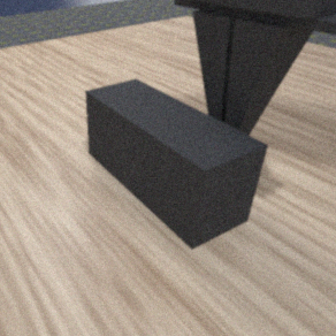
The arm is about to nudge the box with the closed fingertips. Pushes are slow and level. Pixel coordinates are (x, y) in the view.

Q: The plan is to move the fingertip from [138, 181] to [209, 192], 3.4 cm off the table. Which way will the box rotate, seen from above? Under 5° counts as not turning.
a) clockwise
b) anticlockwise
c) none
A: b
